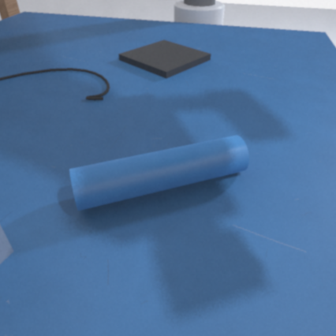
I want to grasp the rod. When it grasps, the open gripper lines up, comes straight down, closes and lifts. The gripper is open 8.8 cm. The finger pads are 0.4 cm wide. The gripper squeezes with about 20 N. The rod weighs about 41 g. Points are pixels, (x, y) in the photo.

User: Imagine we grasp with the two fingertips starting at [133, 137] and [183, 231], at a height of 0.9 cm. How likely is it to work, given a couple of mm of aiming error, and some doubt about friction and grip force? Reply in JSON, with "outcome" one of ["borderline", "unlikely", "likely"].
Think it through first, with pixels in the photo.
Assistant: Way in: clear.
The fingers overlap it by 1.4 cm from their tips.
Width at the pads: 2.3 cm
Once gripped, the pads press on it head-on.
Weight: about 41 g
Center of mass: [163, 170], 0.6 cm horizontally from the middle of where it's gripped
The pads can hold that.
Answer: {"outcome": "likely"}
